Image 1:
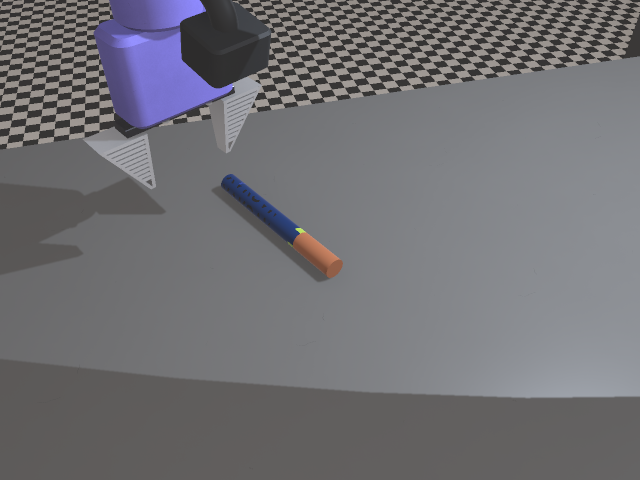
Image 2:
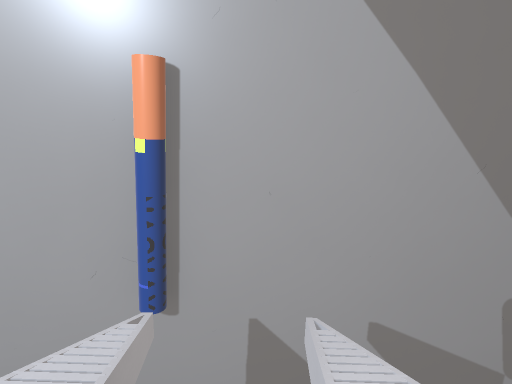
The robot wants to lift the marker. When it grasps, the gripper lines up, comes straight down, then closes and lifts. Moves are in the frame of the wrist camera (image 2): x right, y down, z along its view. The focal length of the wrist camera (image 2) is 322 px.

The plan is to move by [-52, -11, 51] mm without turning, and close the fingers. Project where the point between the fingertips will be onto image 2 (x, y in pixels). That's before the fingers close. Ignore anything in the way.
[144, 269]

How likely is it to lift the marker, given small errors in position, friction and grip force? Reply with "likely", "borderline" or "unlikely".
unlikely
